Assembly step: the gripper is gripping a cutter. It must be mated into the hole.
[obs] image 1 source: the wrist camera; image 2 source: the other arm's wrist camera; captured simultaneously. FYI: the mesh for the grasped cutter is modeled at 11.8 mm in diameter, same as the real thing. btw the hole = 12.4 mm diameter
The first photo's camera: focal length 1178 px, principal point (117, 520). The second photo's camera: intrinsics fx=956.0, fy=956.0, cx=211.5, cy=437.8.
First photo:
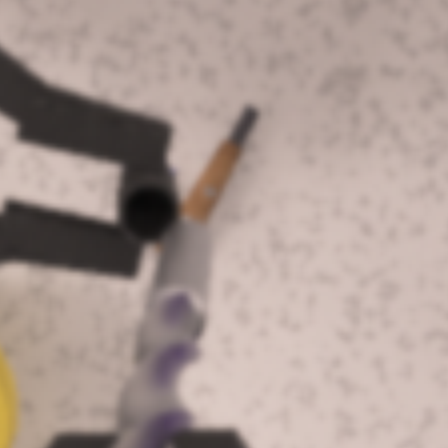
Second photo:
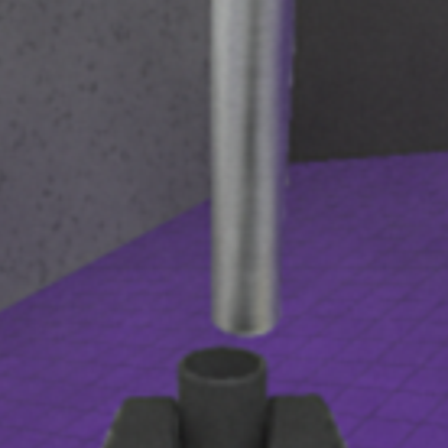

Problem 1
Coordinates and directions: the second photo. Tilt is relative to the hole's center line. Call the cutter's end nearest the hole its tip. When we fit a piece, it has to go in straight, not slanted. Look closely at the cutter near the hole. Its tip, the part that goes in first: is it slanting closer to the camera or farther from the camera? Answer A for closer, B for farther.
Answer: B

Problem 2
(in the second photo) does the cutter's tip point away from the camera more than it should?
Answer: yes

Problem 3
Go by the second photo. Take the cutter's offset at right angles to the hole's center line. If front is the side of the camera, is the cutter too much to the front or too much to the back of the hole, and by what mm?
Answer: Too much to the back, 10.1 mm.

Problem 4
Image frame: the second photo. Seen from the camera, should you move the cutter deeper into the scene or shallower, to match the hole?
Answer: Shallower

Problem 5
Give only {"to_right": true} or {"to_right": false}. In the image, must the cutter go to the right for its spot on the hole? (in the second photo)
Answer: {"to_right": false}
